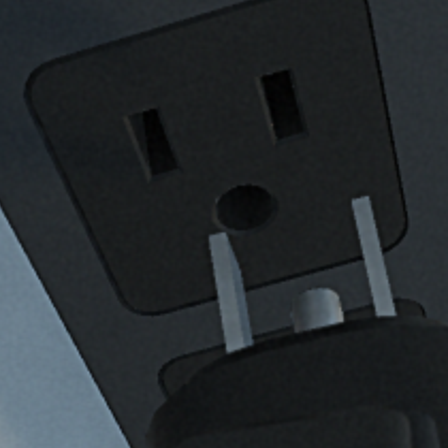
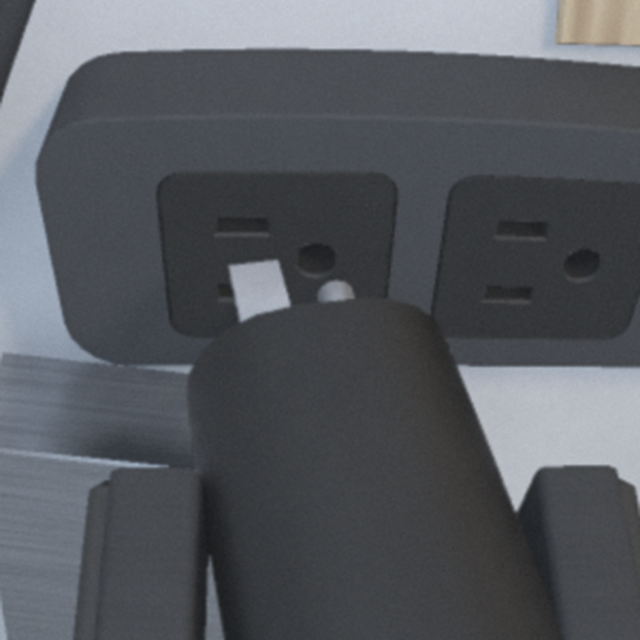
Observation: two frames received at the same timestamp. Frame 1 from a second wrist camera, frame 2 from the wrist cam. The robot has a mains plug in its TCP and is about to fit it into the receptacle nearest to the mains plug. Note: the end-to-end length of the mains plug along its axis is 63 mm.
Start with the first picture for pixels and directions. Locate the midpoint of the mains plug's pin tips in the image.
(303, 265)

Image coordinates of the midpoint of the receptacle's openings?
(231, 167)

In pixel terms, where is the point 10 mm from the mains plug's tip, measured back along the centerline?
(321, 357)

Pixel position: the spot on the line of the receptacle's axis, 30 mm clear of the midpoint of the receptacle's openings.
(277, 401)

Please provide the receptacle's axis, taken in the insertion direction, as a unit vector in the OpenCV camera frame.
[-0.14, -0.80, 0.58]

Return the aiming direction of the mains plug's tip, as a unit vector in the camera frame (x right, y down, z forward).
[-0.14, -0.89, 0.43]

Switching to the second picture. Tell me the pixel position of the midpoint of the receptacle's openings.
(277, 260)

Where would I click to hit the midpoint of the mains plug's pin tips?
(291, 296)

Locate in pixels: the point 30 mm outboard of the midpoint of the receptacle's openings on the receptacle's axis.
(277, 410)

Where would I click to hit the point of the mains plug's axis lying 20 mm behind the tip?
(322, 408)

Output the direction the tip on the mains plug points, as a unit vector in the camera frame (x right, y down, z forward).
[-0.18, -0.75, 0.63]

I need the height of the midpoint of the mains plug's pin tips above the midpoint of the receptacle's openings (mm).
13.5

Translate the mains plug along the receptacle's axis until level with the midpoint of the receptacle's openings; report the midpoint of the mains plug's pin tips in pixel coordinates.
(290, 236)

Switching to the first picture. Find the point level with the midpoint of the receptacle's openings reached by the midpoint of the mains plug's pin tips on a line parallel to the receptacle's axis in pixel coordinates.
(280, 169)

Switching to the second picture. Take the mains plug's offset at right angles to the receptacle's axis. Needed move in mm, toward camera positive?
-4.6 mm

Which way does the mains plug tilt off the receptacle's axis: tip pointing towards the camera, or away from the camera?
Towards

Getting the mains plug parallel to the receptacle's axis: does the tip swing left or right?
Right

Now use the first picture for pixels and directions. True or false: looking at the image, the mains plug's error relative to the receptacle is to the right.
True

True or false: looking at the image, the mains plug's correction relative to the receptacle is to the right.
False
